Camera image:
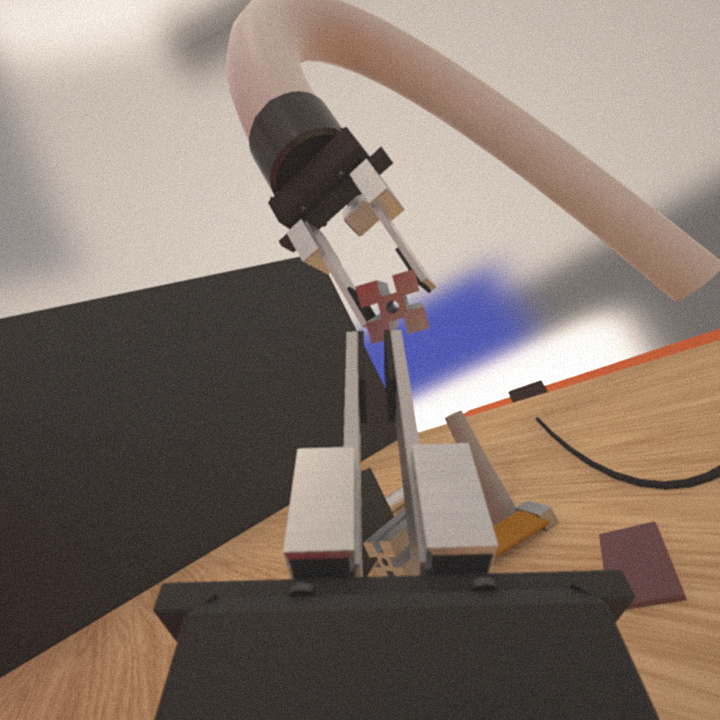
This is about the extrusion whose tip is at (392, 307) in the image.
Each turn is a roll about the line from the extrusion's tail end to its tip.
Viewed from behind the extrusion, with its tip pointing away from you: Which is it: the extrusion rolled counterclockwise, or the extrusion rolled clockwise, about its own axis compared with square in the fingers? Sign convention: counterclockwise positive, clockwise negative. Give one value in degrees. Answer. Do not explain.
+21

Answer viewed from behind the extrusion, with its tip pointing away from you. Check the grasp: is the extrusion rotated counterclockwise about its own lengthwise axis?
yes

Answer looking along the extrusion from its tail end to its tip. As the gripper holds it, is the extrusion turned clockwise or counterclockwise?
counterclockwise

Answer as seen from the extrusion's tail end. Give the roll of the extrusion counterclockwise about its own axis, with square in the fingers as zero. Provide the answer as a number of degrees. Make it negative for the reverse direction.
+21
